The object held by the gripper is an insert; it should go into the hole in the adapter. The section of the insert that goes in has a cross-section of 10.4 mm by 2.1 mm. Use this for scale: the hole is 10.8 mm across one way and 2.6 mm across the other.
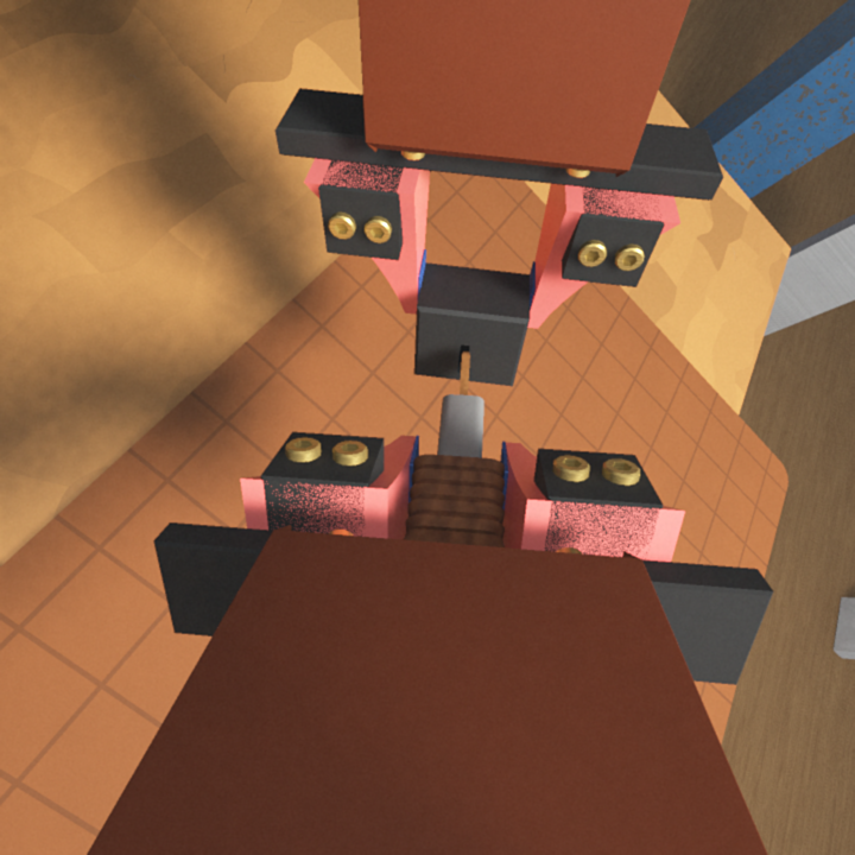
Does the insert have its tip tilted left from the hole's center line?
yes

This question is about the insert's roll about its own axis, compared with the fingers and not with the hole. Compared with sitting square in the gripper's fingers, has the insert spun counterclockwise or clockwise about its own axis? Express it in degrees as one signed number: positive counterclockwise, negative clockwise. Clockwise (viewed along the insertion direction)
0.0

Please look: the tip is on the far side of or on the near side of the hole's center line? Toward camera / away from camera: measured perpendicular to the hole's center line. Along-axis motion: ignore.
near side

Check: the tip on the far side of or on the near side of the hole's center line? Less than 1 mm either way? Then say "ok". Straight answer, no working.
near side
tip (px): [465, 362]
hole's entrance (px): [463, 359]
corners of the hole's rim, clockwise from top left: [460, 344], [470, 345], [466, 373], [457, 372]
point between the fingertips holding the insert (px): [459, 459]
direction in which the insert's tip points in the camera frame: [0.09, -0.79, 0.61]
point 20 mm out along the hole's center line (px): [457, 412]
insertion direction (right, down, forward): [0.12, -0.77, 0.63]
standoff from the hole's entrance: 2.6 mm
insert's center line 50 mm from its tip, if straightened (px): [448, 518]
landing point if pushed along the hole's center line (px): [466, 355]
